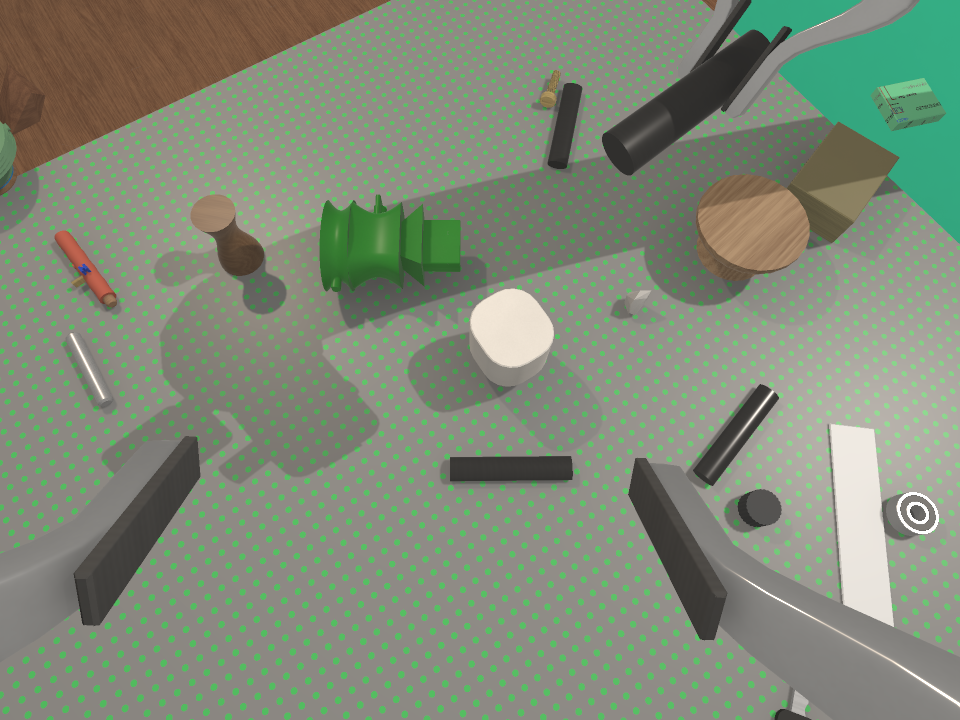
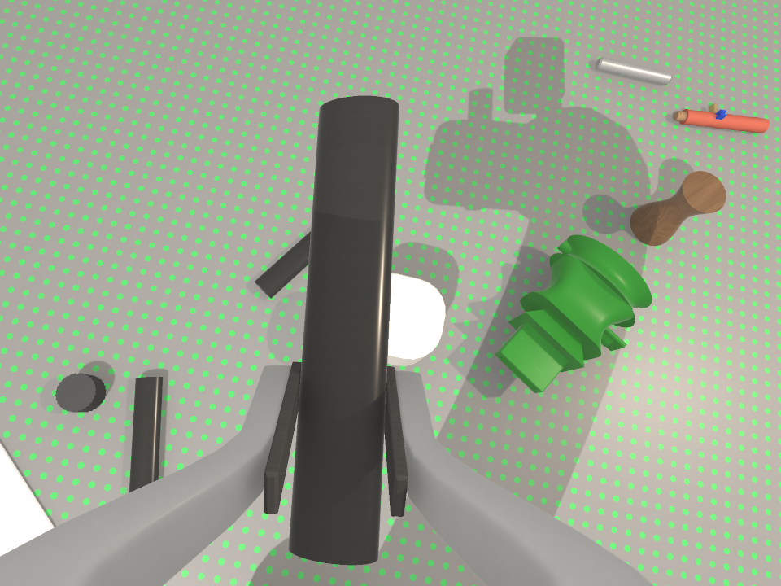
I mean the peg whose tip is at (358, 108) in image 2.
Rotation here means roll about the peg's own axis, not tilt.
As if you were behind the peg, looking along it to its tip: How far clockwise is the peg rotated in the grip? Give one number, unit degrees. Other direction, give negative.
-22.1

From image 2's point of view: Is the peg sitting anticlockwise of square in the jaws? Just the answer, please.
Yes
